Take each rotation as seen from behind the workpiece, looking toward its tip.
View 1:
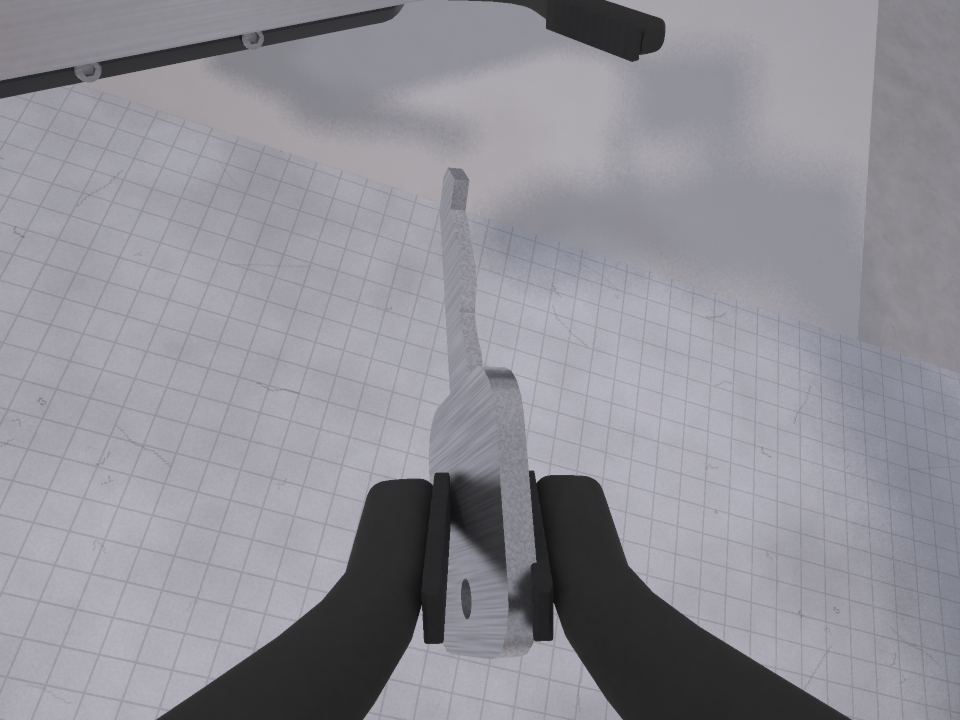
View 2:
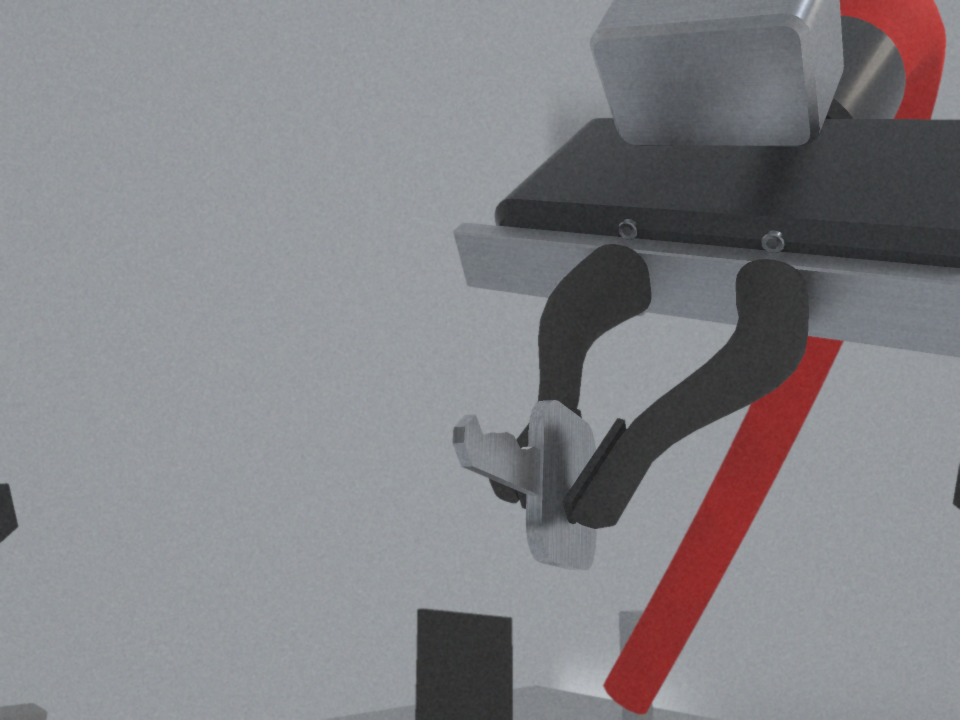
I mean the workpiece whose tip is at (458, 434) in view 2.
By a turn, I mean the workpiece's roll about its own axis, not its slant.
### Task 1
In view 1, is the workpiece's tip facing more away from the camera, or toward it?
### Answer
Away
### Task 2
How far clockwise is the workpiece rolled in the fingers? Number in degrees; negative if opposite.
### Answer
17
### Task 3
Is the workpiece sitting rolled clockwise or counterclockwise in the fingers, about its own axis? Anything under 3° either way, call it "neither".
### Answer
Clockwise
